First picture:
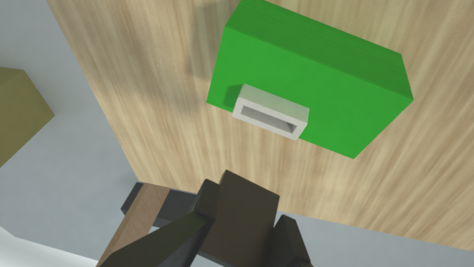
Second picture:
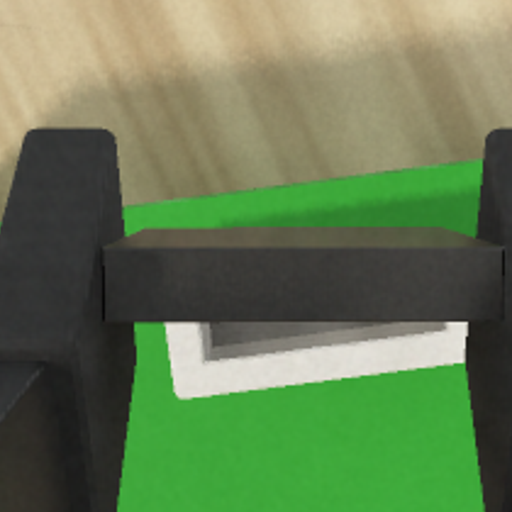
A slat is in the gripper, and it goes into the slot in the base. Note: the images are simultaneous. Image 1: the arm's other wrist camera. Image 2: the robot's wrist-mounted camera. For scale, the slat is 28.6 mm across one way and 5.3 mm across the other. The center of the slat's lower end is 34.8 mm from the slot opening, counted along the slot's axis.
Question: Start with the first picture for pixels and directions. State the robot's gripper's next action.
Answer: Roll the slat 8 deg counterclockwise, as seen from its tail end. Shift the slat 1.05 cm toward the camera. Then push it straight in.
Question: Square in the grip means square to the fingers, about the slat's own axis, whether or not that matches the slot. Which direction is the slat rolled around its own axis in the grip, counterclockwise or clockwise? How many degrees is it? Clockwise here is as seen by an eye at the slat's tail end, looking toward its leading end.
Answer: 0 deg
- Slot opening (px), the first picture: (268, 120)
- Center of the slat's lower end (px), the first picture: (251, 184)
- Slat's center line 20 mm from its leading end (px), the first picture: (239, 223)
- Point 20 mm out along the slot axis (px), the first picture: (260, 147)
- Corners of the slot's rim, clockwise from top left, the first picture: (243, 105), (296, 126), (291, 134), (240, 114)
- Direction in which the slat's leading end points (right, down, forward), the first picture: [0.28, -0.69, 0.67]
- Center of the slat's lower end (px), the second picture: (294, 254)
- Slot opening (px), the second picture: (322, 319)
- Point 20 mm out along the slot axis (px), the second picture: (325, 339)
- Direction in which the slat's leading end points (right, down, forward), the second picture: [-0.02, -0.08, 1.00]
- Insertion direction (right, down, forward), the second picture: [0.00, -0.09, 1.00]
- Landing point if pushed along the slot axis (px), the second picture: (296, 237)
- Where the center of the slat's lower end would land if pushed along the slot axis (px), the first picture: (264, 133)
